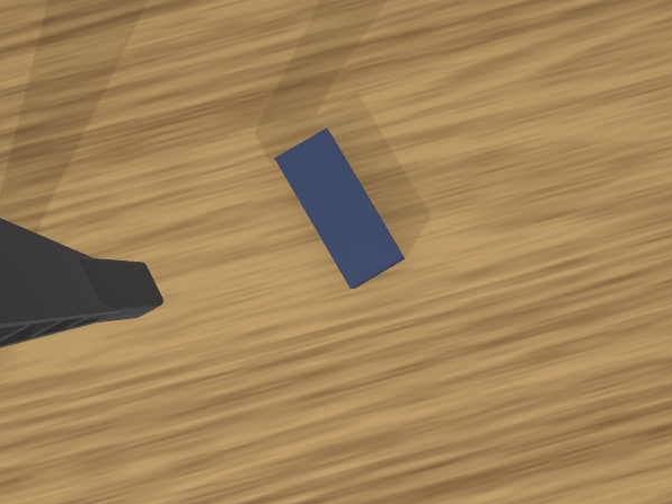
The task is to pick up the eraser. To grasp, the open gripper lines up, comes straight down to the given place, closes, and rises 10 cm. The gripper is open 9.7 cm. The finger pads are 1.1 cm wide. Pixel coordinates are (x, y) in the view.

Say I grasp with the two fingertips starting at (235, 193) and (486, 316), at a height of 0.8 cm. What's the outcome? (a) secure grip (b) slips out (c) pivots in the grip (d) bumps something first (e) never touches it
b
